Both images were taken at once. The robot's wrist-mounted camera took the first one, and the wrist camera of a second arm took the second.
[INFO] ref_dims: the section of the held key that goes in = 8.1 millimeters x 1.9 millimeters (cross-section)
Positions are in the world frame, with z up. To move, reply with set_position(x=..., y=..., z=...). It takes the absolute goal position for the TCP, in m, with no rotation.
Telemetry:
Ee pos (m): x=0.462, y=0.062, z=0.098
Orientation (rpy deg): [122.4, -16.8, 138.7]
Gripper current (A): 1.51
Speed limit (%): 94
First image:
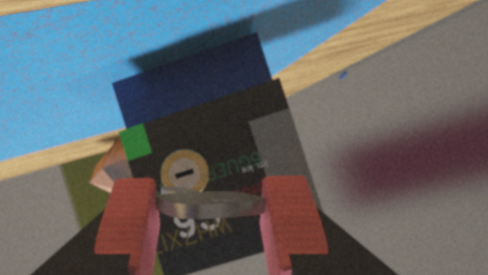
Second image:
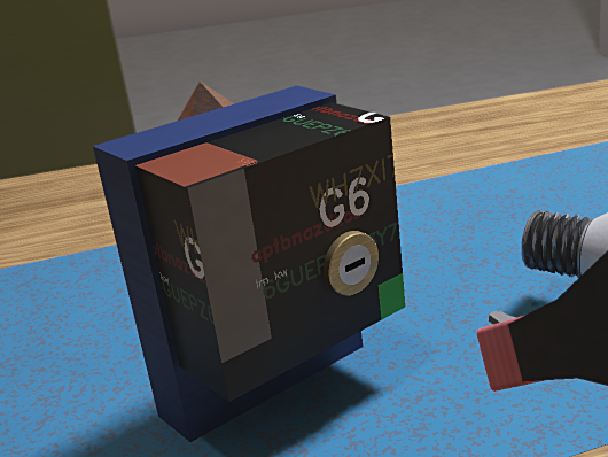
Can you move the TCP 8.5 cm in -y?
set_position(x=0.462, y=-0.023, z=0.098)
